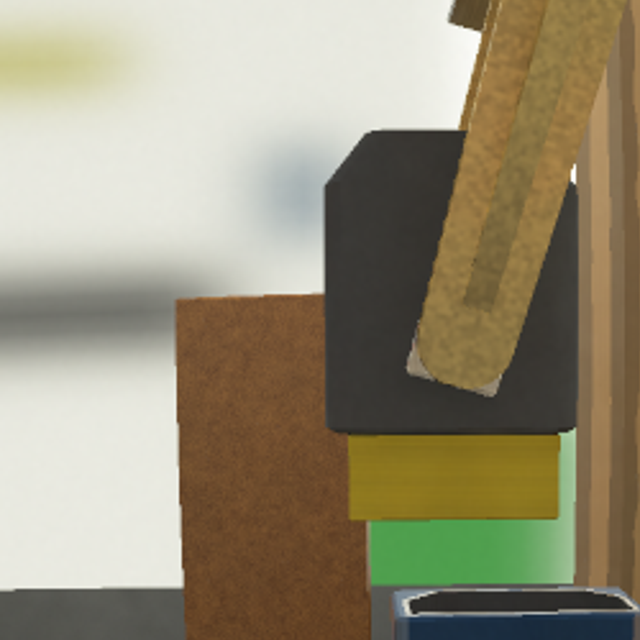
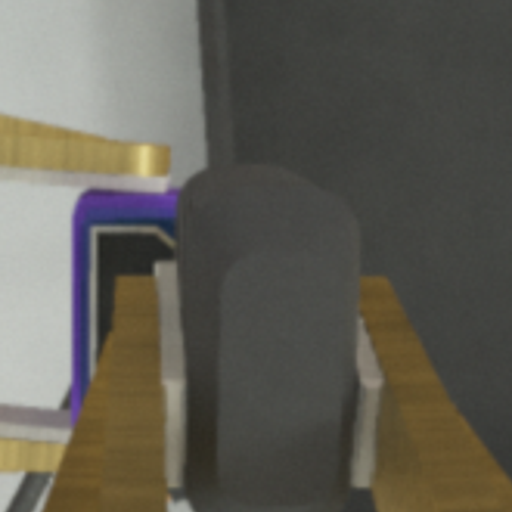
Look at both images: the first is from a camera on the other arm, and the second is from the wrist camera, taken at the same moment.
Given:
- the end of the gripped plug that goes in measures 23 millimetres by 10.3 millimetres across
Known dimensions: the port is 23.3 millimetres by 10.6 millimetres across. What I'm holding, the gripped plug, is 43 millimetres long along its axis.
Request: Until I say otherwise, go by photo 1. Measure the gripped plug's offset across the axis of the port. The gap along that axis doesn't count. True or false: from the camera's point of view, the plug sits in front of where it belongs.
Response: False
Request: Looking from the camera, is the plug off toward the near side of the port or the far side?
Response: Far side
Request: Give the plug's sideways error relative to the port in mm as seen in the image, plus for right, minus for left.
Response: -7 mm
